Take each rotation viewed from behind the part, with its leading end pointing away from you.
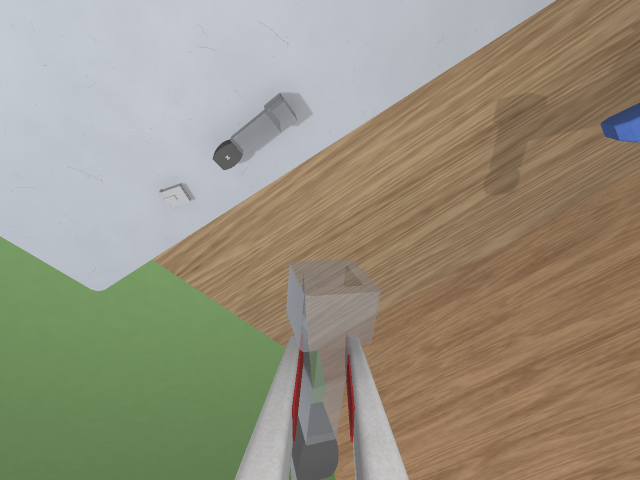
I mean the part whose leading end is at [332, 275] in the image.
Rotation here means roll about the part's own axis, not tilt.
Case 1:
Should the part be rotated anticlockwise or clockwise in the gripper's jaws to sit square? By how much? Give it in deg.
Anticlockwise, 17.9°

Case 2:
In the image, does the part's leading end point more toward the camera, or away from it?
Toward
